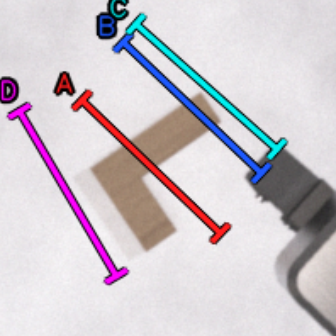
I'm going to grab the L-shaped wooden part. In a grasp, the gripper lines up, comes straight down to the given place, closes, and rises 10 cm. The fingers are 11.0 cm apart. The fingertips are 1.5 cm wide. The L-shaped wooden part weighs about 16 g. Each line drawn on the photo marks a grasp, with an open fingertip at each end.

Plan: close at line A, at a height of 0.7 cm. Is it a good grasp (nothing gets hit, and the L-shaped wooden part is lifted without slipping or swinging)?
Yes
